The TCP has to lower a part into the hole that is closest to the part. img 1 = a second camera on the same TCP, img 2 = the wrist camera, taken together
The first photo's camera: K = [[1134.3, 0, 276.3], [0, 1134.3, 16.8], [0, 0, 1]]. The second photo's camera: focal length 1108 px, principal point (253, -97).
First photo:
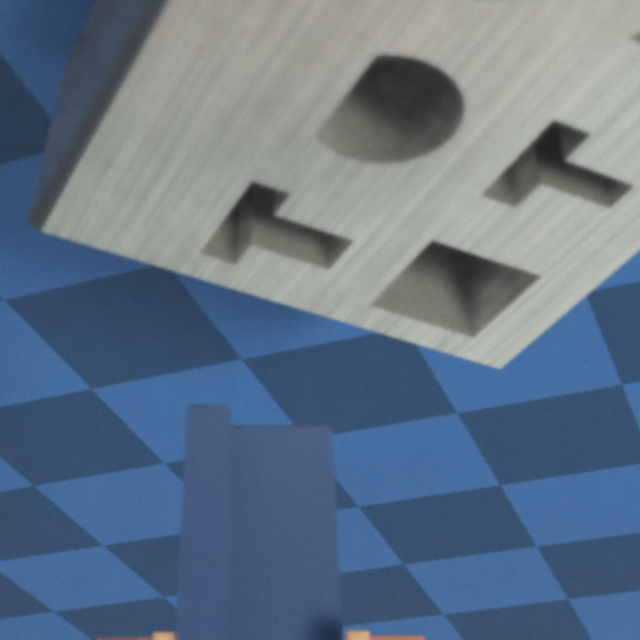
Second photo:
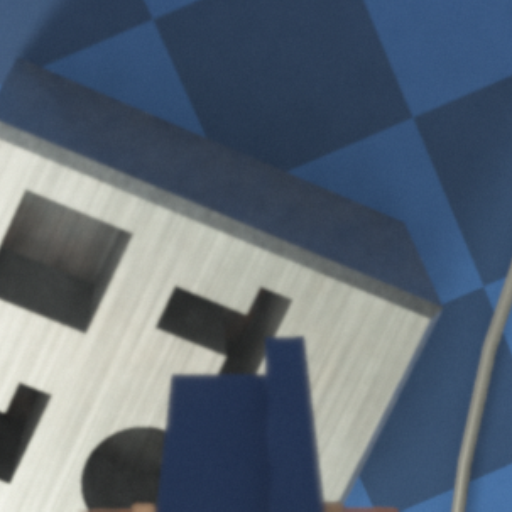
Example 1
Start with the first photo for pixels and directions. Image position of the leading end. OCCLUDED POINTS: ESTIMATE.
(260, 437)
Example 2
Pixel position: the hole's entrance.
(283, 237)
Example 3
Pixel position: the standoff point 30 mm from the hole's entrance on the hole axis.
(274, 505)
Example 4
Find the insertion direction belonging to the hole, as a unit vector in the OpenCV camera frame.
[0.03, -0.67, 0.74]
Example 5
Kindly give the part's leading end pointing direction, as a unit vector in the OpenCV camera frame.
[-0.01, -0.68, 0.73]
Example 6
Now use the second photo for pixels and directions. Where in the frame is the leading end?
(237, 397)
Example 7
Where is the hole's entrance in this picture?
(217, 327)
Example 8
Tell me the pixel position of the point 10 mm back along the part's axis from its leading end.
(237, 454)
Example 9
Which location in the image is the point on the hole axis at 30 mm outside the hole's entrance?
(224, 483)
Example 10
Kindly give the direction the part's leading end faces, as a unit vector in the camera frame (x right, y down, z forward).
[-0.01, -0.12, 0.99]
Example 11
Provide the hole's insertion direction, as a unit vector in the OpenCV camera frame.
[-0.06, -0.13, 0.99]
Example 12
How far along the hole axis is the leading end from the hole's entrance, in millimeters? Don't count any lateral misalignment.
21 mm
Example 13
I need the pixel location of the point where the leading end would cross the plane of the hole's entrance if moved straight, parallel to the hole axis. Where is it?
(230, 298)
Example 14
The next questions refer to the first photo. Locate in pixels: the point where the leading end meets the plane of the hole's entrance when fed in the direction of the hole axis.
(268, 257)
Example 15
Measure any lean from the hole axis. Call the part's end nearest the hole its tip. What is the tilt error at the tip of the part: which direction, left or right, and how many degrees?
Left, 3°
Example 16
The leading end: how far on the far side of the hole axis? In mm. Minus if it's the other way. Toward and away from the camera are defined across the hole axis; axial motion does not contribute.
+4
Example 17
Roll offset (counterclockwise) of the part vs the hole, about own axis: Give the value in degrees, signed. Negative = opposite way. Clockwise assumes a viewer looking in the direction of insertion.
+25
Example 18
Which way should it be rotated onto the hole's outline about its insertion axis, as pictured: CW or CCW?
CW
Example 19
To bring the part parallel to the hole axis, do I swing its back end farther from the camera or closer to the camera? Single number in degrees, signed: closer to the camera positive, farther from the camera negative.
+1
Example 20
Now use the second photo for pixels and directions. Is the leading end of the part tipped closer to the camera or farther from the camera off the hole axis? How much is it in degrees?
1° farther
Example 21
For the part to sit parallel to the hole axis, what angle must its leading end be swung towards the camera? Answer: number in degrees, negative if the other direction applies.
+1
